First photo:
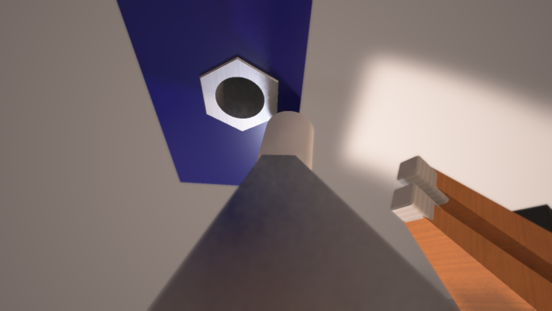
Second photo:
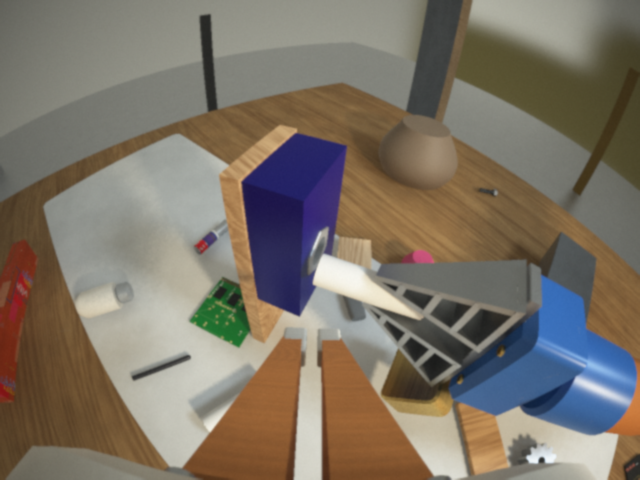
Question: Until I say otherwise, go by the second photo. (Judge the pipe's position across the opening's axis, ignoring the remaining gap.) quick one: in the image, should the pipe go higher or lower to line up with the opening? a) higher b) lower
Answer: a
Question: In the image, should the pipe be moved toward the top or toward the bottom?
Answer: Top
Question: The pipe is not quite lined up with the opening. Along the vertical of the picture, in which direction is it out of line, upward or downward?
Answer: Downward
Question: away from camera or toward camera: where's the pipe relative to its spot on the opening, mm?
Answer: toward camera, 15.5 mm
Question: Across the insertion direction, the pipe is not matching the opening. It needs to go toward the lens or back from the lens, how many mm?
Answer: Back from the lens, 15.5 mm.
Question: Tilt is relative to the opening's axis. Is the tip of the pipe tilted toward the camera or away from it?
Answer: toward
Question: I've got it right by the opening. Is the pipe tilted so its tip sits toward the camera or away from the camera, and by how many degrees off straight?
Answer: Tip toward the camera, 6°
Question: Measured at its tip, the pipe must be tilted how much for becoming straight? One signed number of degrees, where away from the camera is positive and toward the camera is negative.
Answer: +6°
